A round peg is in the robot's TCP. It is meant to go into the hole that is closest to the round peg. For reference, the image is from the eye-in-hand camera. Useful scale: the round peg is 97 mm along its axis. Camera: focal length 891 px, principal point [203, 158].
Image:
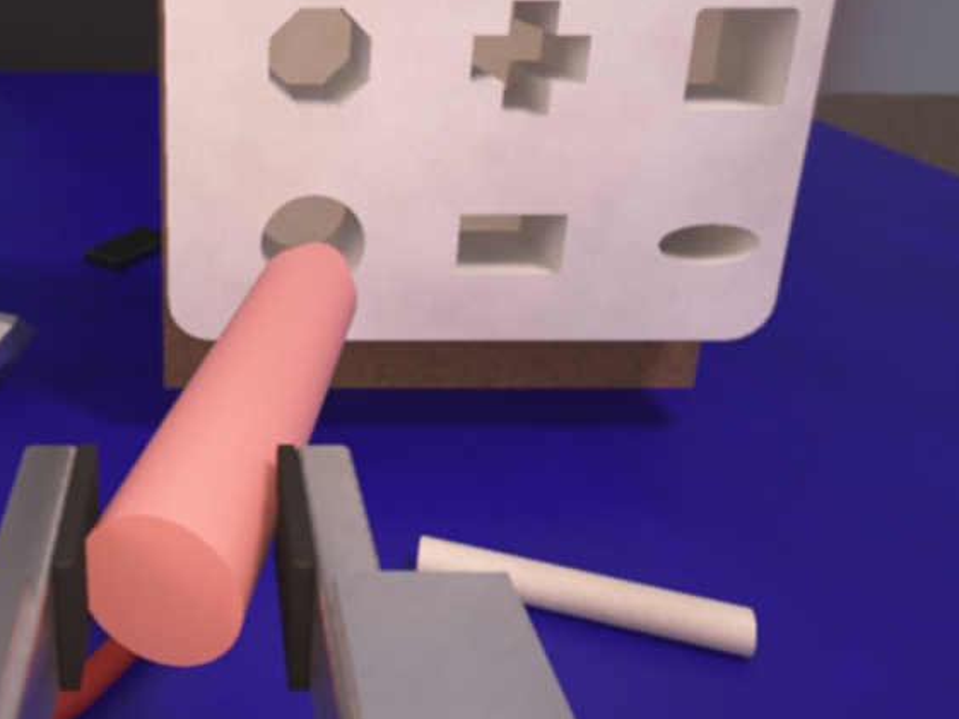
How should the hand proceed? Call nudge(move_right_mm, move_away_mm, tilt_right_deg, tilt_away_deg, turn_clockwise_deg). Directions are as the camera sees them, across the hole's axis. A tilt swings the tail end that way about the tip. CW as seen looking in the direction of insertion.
nudge(0.6, -2.1, 17, 6, 0)
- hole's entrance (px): [312, 244]
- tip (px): [318, 272]
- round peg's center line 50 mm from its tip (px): [260, 387]
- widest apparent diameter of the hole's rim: 105 px
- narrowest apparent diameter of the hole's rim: 96 px
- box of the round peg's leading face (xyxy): [288, 242, 349, 301]
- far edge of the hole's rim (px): [326, 289]
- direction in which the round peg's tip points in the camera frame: [0.31, -0.26, 0.91]
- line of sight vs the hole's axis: 23°
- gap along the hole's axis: 10.6 mm
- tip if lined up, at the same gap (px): [318, 262]
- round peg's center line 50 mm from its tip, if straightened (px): [356, 397]
